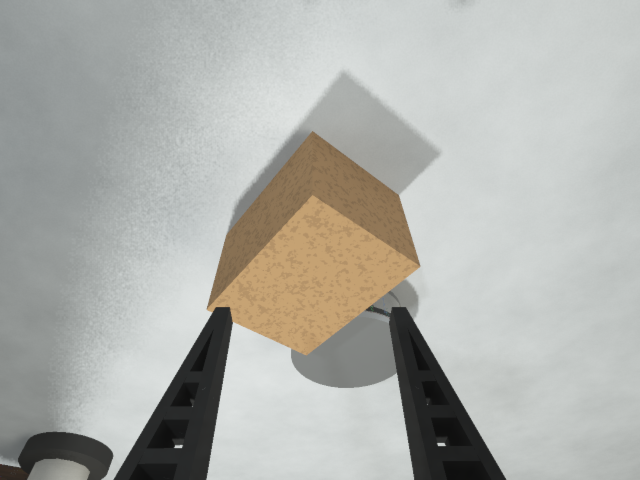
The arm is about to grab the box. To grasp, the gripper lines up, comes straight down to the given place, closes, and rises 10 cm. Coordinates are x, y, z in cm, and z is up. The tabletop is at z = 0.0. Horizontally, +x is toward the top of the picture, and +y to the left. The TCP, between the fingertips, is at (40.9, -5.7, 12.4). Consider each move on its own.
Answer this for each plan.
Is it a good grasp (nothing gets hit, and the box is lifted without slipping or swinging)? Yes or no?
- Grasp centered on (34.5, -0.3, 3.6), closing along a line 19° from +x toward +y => No
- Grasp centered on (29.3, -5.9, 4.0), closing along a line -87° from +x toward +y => No
